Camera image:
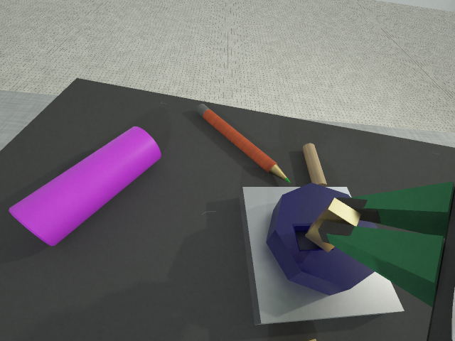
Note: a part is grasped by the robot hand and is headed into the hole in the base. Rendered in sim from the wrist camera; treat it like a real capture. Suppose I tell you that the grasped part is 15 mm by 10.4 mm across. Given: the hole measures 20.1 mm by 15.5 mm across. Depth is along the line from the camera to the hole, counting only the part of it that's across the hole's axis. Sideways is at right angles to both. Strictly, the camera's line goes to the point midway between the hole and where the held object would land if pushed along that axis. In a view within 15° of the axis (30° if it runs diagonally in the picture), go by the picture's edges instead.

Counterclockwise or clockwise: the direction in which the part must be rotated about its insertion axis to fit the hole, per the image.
counterclockwise
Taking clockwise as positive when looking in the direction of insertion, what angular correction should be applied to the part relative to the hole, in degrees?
-44°
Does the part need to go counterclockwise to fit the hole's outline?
Yes
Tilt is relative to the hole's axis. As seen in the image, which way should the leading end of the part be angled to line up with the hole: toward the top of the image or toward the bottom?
top
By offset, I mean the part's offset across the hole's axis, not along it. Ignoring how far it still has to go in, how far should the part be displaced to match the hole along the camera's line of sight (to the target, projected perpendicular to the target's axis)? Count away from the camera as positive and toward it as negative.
+2 mm
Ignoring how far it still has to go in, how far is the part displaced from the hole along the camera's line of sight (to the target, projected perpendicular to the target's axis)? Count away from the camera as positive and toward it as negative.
-2 mm
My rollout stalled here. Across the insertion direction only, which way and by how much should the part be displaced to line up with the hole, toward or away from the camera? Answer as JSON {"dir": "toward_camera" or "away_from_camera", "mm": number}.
{"dir": "away_from_camera", "mm": 2}
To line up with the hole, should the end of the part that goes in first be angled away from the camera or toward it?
away
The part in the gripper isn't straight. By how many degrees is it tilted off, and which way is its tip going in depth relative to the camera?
6°, tip toward the camera
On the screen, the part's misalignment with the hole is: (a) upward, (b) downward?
(b) downward
